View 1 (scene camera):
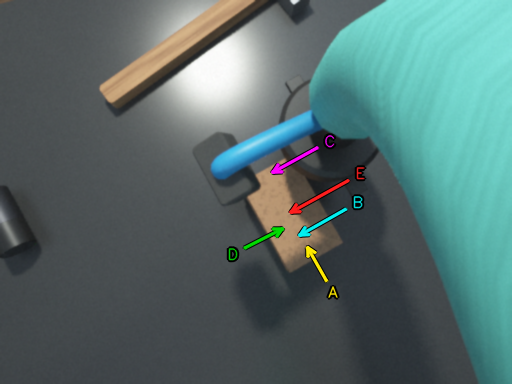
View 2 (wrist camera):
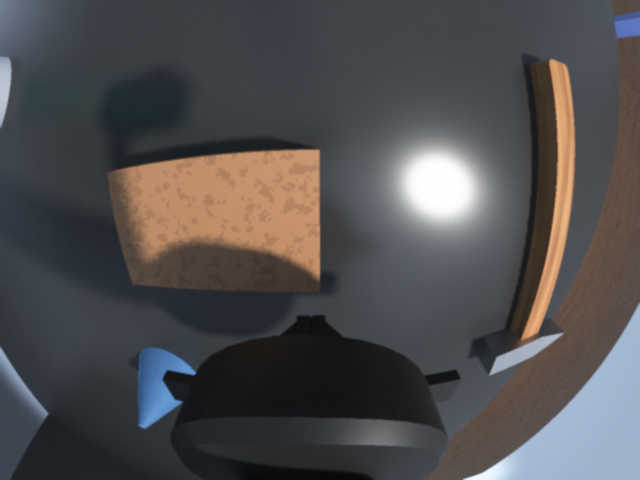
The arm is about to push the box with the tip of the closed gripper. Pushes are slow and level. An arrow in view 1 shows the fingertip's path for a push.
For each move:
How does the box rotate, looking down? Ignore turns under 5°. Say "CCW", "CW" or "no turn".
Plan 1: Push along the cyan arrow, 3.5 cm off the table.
CW
